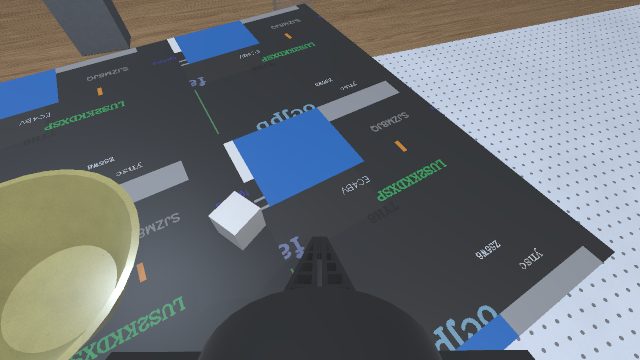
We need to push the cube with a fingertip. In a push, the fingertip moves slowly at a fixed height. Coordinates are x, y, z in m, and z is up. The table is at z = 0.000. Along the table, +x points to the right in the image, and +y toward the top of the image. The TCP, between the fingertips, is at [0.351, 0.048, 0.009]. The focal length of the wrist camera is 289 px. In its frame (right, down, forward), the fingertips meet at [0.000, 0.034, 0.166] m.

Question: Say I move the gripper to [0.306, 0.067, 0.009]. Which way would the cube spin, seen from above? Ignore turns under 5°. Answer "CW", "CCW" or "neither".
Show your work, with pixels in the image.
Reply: The push goes from [319, 239] to [246, 211].
In the image, it goes mostly left.
The center of mass is at [238, 220].
The push's line passes above the center of mass.
Pushing left, above the center of mass, turns it counterclockwise.
Answer: CCW
